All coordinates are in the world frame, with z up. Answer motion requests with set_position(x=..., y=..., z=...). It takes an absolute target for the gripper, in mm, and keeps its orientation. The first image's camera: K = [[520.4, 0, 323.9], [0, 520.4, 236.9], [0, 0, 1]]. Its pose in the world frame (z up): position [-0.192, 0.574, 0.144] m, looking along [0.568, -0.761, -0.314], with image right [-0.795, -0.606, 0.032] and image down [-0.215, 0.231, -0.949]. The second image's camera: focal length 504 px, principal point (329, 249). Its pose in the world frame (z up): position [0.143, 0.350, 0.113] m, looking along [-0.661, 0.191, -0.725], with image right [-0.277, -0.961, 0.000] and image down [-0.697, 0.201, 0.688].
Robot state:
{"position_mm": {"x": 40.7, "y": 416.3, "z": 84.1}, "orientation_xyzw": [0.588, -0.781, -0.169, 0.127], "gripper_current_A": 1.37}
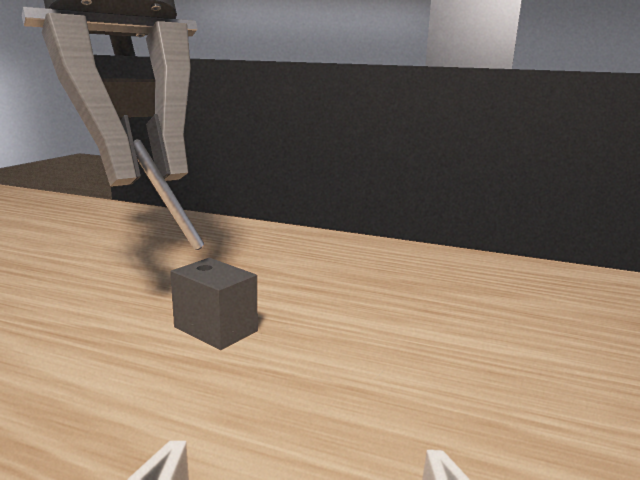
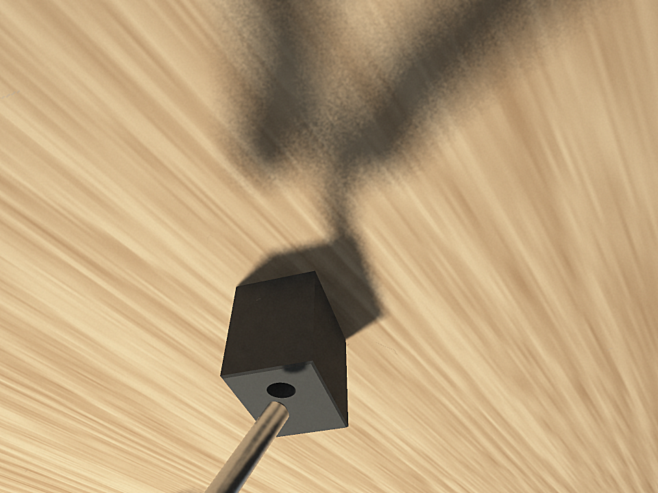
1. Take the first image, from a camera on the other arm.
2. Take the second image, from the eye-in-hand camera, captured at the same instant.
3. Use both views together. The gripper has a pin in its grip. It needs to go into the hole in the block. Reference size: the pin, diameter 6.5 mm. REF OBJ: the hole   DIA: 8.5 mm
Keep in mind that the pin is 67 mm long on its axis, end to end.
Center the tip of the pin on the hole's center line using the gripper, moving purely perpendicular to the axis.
set_position(x=34.2, y=419.1, z=84.1)
